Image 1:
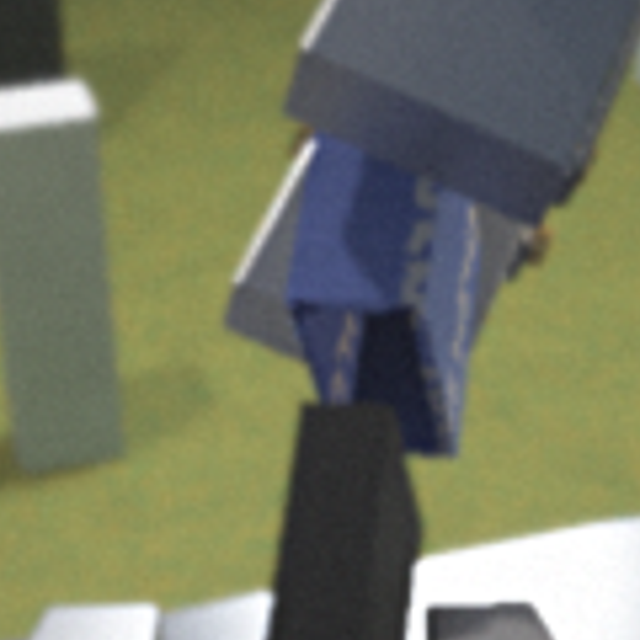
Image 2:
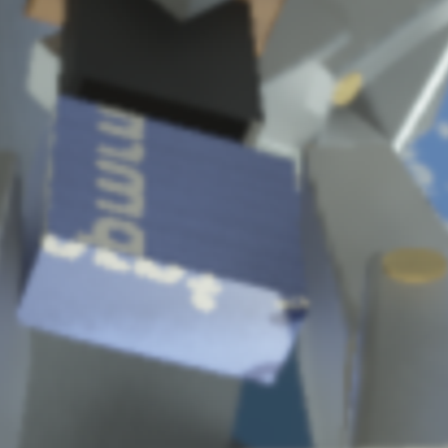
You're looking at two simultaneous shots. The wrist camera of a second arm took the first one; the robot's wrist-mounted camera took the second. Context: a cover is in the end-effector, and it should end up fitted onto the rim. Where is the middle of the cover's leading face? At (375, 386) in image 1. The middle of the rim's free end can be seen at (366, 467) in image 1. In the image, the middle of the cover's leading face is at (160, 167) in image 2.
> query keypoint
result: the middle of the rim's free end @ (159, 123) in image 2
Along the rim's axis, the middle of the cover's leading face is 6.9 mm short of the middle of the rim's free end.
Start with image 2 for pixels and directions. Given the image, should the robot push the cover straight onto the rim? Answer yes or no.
Yes. It's lined up and straight, so slide it straight on.
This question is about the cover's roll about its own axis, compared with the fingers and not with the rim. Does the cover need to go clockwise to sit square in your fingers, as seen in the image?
No
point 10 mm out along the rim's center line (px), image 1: (382, 351)
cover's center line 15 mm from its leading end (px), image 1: (398, 222)
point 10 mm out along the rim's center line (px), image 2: (161, 186)
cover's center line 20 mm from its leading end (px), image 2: (163, 311)
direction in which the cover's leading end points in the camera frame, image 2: [-0.04, -0.50, 0.87]
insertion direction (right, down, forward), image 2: [-0.04, -0.50, 0.87]
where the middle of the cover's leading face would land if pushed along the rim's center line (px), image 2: (159, 124)
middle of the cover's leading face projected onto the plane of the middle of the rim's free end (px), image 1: (364, 467)
